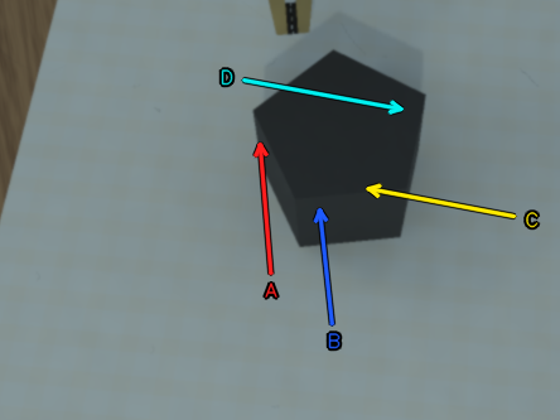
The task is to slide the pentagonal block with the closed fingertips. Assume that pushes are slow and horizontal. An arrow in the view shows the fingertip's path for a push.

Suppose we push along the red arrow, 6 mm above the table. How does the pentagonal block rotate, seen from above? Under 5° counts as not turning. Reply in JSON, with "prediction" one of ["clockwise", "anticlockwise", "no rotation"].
{"prediction": "clockwise"}
